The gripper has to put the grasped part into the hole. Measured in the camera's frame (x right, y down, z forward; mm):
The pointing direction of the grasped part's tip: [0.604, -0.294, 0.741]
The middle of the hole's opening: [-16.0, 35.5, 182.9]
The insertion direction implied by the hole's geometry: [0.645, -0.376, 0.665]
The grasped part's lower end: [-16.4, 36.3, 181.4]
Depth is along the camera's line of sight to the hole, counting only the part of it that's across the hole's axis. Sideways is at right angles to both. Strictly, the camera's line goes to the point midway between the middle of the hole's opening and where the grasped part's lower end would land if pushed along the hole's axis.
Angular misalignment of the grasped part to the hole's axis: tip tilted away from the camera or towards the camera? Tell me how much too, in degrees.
7 degrees away
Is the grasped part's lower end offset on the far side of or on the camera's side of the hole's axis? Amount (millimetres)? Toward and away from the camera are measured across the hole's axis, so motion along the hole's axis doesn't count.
1 mm to the camera's side
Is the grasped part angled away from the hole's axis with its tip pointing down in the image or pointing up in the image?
down
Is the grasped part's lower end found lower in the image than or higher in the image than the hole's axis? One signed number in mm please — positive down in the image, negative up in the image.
1
